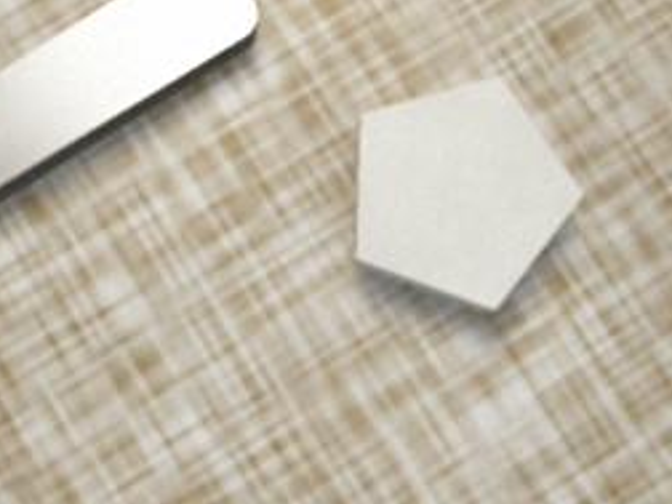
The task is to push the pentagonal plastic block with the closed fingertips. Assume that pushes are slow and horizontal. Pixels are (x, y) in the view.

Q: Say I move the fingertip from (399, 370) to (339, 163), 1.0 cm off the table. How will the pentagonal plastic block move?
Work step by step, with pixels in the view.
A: In the view, it goes mostly up.
The center of mass is at (453, 195).
The push's line passes left of the center of mass.
Pushing up, left of the center of mass, turns it clockwise.
Answer: It slides, and turns clockwise by about 40° (seen from above).
